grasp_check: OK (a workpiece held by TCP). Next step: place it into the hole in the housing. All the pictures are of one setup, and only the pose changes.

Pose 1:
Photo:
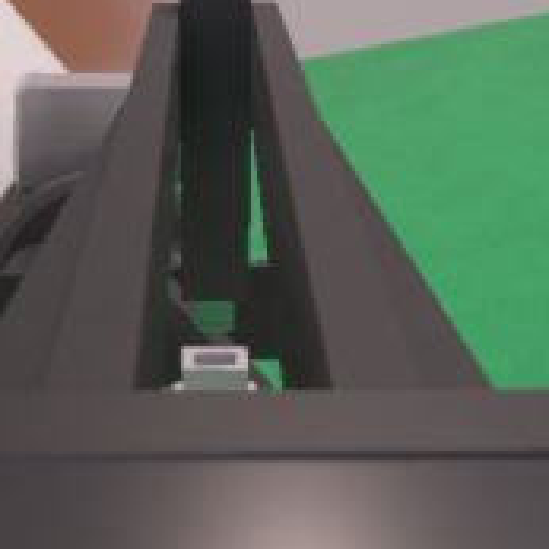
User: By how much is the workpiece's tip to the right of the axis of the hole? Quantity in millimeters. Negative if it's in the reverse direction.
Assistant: 0.0
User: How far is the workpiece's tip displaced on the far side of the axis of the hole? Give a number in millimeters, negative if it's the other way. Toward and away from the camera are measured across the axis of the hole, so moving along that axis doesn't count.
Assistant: 0.0
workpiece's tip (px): [214, 327]

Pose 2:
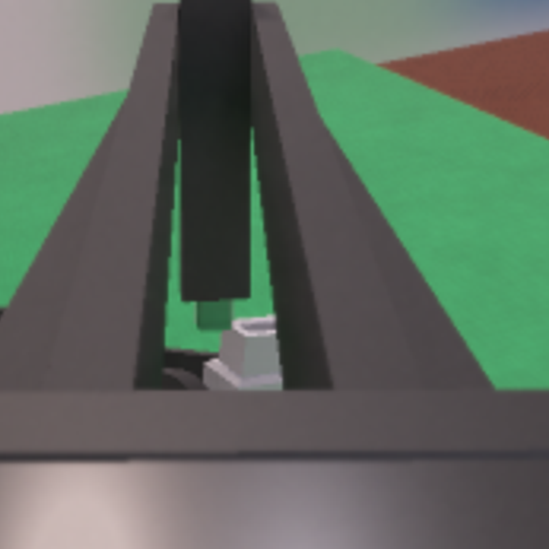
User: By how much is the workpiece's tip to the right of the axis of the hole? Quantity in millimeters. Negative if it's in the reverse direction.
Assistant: -6.9
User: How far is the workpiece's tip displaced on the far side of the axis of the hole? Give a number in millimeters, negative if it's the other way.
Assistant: -4.8
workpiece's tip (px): [214, 327]

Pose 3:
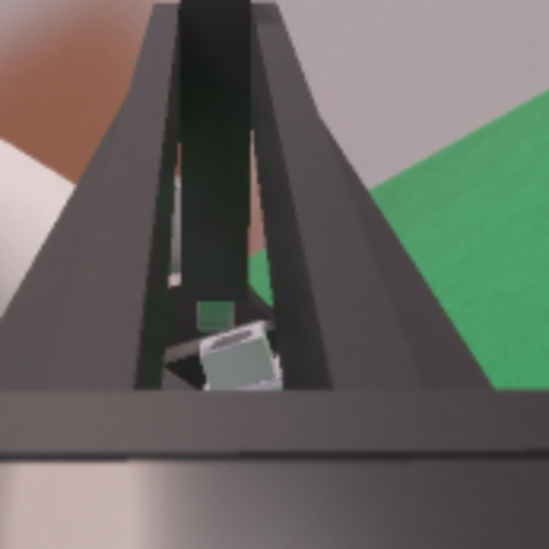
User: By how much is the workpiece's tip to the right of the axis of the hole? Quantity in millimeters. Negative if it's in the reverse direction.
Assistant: -1.8
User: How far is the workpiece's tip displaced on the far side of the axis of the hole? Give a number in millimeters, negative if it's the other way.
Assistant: 1.1
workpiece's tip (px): [214, 327]

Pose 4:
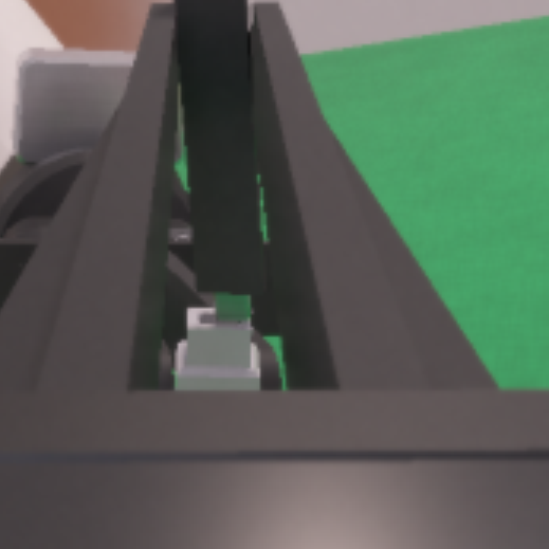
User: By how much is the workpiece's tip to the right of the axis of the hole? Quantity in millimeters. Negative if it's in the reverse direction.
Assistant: 2.1
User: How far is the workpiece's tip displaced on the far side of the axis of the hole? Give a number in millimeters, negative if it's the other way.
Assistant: -0.6
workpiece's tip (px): [233, 318]

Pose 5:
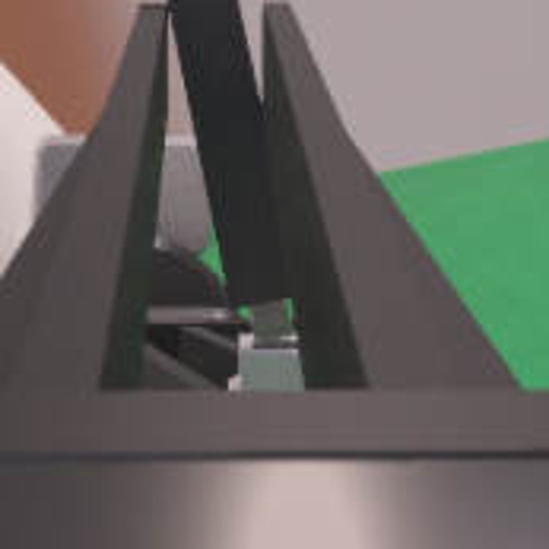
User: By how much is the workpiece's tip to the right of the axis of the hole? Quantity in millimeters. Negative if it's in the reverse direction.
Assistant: -0.1
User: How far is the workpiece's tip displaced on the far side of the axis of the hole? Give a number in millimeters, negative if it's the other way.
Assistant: -0.2
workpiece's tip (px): [274, 338]

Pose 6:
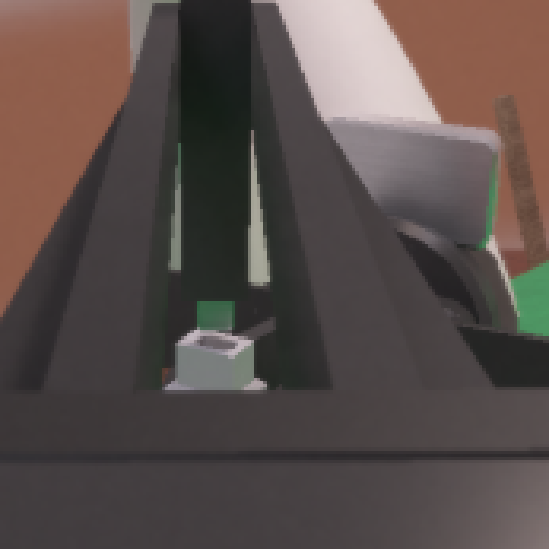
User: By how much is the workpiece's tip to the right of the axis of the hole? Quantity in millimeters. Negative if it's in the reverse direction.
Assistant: 0.0
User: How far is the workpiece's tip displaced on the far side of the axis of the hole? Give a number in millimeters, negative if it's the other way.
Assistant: 0.3
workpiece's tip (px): [214, 327]

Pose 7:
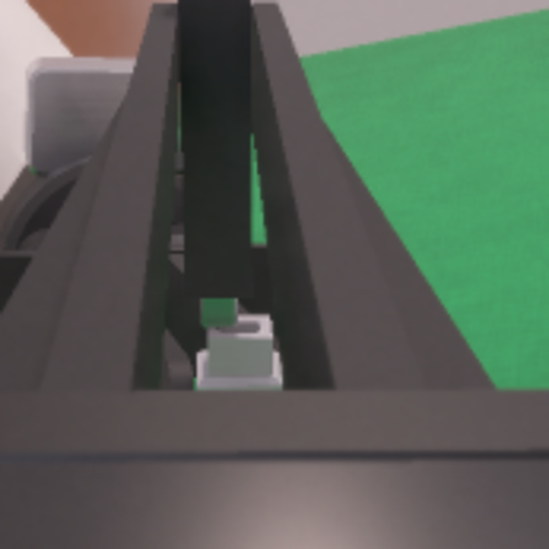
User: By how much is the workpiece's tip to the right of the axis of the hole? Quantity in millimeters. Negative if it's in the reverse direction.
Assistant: -3.0
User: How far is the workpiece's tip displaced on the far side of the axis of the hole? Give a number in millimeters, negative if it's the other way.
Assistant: -0.1
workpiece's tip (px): [219, 323]
